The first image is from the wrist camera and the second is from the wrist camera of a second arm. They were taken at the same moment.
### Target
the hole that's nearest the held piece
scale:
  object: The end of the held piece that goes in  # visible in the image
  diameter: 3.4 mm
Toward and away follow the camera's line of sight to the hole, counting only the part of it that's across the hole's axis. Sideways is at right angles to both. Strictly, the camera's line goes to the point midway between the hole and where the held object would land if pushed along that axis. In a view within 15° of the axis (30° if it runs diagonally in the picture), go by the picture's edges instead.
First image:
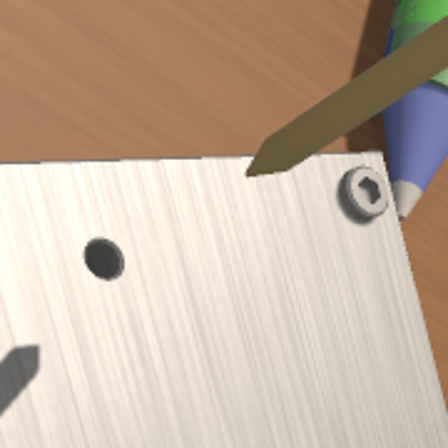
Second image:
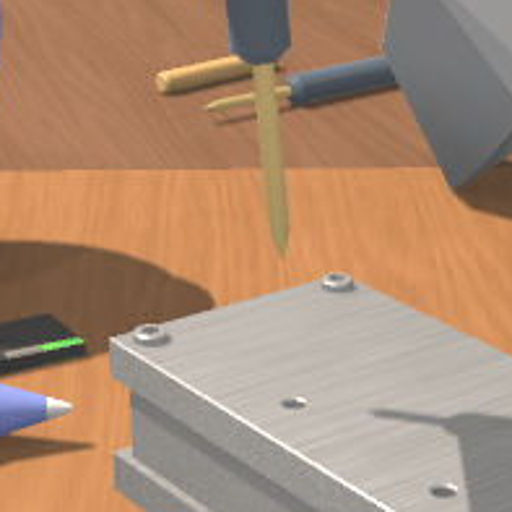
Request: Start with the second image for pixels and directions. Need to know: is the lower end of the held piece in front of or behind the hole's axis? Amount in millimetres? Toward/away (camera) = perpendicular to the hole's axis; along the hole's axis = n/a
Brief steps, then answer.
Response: The second image: tip at x=282, y=259, hole at x=294, y=403
The first image: tip at x=246, y=174, hole at x=104, y=259
Let g be the gap along the axis, d the offset away from the second image's camera, and s the offset to the right in the second image
s ≈ -2.1 mm
In the second image it looks 23.3 mm out along the axis: 0.9 g + 0.43 d = 23.3
In the first image it looks -0.8 mm across the axis (down is positive): 0.83 d + 0.56 s = -0.8
Solving: g = 25.7 mm, d = 0.5 mm
Final answer: behind, 0.5 mm

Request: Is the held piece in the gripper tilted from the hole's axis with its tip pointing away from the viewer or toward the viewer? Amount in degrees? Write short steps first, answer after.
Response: Tip at x=282, y=259
30 mm back along its center line: x=264, y=81
If it were straight, that would be at x=283, y=80
The difference has a component of 0.7 px toward the viewer
At about 1.75 px/mm, that's 0.7 / 1.75 = 0.4 mm
Its rear end leans asin(0.4 / 30) = 1° that way, so its tip points away from the viewer
Final answer: away, 1°

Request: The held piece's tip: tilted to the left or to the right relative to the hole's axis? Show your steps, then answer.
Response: Tip at x=282, y=259
30 mm back along its center line: x=264, y=81
If it were straight, that would be at x=283, y=80
The difference has a component of 18.6 px to the left
At about 6.39 px/mm, that's 18.6 / 6.39 = 2.9 mm
Its rear end leans asin(2.9 / 30) = 6° that way, so its tip points to the right
Final answer: right

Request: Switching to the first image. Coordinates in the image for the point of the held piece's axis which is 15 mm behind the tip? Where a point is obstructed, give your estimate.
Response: x=343, y=110

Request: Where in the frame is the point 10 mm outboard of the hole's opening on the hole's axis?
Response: x=152, y=234

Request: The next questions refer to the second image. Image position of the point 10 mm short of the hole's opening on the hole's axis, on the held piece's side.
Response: x=294, y=349

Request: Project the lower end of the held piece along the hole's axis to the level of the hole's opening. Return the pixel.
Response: x=281, y=402

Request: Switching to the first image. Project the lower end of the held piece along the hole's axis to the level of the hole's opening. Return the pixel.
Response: x=114, y=244

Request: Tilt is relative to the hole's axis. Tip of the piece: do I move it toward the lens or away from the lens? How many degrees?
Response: Away from the lens, 4°

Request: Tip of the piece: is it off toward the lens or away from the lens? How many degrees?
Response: Toward the lens, 4°
